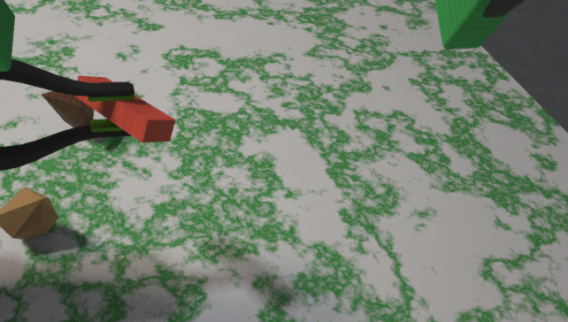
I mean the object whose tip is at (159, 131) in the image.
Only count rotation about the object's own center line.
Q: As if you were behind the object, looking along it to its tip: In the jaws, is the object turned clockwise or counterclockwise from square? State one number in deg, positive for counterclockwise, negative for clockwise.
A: 17
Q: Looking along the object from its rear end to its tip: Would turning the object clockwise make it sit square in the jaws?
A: yes
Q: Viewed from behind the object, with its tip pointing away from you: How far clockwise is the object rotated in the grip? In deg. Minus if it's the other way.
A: -17
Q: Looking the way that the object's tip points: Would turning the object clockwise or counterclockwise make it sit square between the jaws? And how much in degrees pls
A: clockwise, 17°
